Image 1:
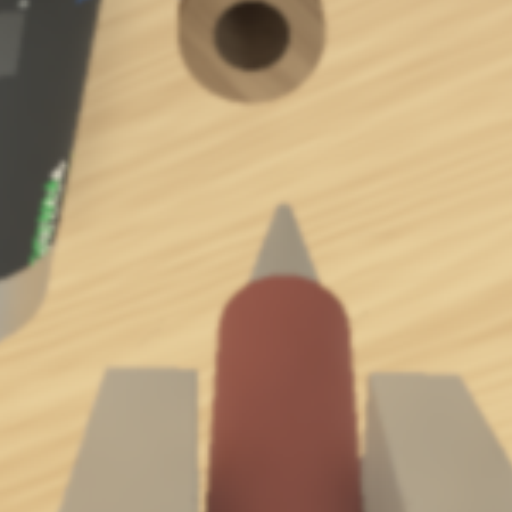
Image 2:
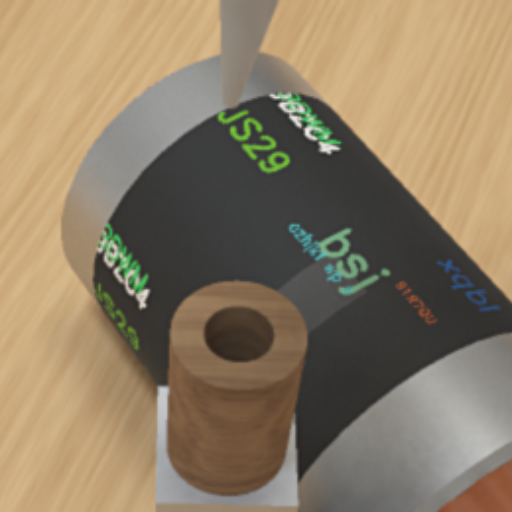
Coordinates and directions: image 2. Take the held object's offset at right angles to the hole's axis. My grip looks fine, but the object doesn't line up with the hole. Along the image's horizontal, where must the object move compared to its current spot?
To the right of it.

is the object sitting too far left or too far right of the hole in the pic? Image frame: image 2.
too far left

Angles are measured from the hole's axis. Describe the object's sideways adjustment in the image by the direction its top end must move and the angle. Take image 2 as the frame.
Left, 4°
